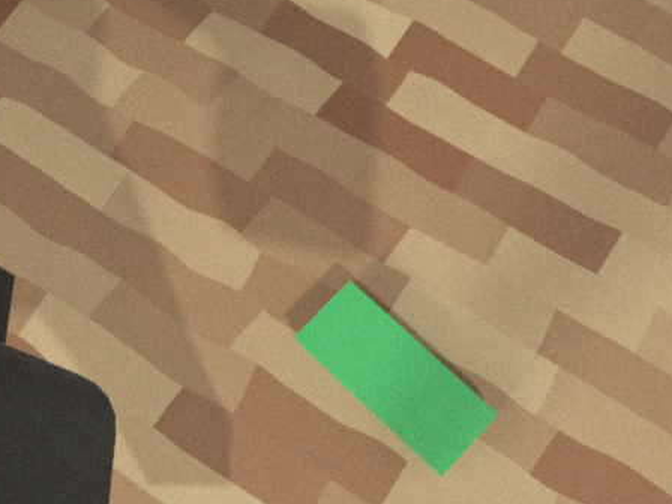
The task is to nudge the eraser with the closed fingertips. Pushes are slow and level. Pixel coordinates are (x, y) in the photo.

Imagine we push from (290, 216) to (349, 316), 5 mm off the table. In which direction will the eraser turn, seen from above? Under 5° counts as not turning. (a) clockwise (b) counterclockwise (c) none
c
